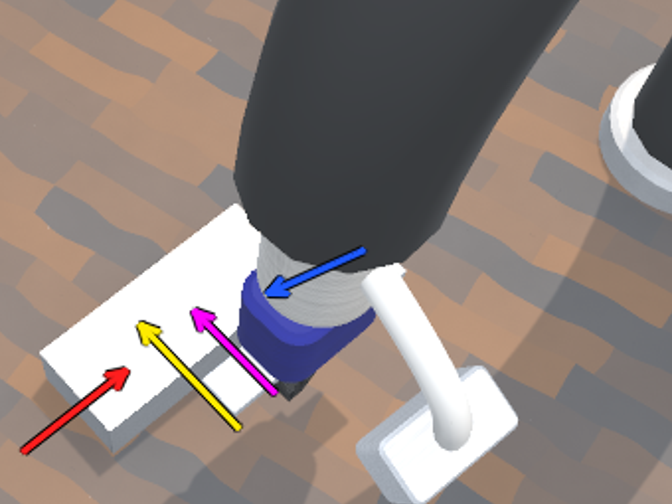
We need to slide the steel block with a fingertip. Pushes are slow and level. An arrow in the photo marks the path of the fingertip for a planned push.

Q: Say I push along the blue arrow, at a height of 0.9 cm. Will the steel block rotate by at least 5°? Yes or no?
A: No
